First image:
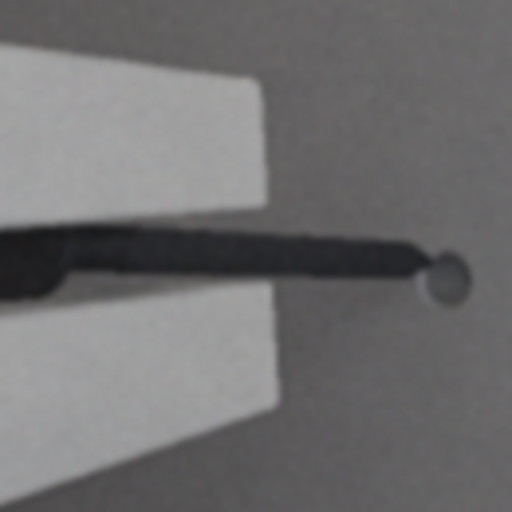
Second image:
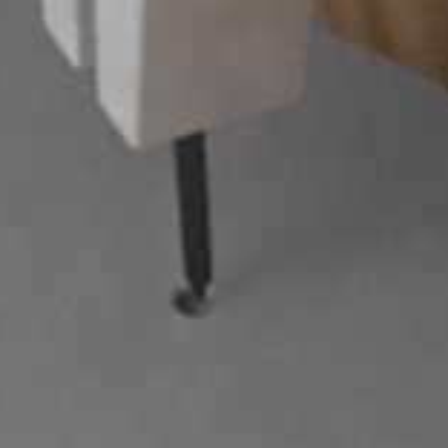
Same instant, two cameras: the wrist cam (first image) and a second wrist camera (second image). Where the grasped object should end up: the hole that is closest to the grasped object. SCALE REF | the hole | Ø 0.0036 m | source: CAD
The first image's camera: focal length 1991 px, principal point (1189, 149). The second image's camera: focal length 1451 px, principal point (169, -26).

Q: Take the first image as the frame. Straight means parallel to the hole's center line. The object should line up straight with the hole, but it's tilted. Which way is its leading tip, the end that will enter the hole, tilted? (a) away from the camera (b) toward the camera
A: a
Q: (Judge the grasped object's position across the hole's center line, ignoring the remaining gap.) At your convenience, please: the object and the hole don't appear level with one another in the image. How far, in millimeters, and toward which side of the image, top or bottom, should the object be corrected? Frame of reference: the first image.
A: Toward the bottom, 1.4 mm
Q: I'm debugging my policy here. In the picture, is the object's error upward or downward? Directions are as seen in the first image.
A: Upward
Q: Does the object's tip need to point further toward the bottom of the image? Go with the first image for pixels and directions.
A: No
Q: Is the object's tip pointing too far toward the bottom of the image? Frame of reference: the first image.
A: Yes
